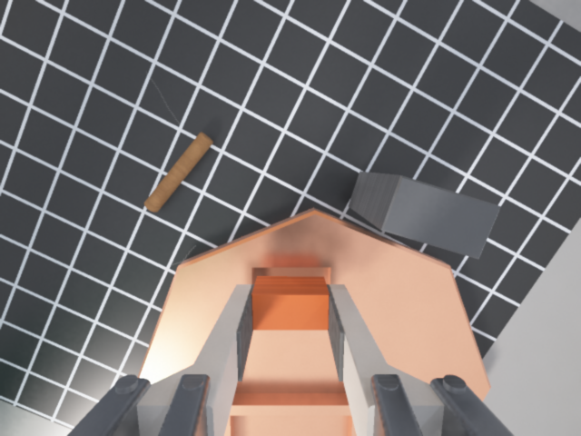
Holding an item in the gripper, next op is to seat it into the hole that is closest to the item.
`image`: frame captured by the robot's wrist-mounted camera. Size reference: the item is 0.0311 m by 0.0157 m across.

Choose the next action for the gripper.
It's lined up and straight, so guide it straight in.
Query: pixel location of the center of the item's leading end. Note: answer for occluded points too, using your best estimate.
[290, 292]
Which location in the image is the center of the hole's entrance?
[291, 290]
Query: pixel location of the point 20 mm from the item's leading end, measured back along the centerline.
[290, 312]
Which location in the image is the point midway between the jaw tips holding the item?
[290, 302]
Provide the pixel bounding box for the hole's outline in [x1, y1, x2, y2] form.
[251, 267, 330, 311]
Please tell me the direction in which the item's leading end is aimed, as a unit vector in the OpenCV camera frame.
[0.00, -0.17, 0.99]
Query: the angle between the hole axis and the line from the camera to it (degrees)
23.3 degrees
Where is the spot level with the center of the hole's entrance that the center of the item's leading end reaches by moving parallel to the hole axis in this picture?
[290, 286]
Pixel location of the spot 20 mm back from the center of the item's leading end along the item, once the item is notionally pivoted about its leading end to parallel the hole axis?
[290, 312]
